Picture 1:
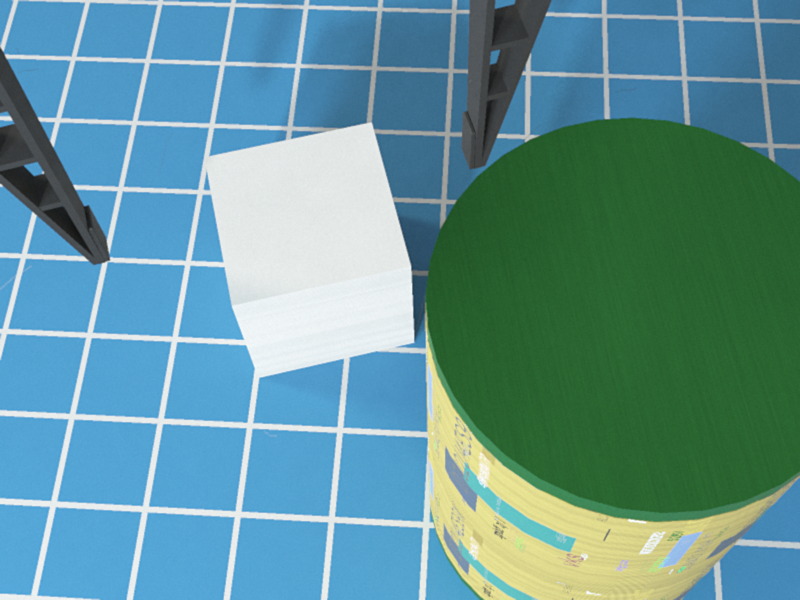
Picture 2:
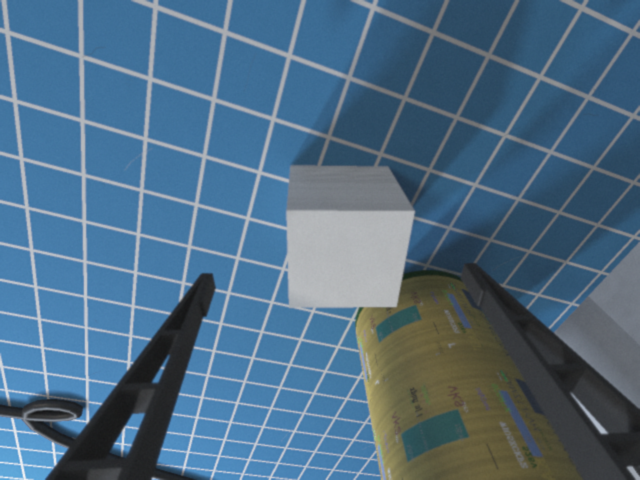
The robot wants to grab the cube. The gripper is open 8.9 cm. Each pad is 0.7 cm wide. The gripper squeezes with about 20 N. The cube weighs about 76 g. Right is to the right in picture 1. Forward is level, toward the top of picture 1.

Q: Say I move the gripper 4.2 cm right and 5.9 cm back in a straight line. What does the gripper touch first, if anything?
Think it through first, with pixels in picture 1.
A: Path of the gripper's tip: (289, 203) to (468, 429)
Height above the table: 5.0 cm to 5.0 cm
After 3.4 cm, a finger hits the can at (601, 119).
Answer: The can
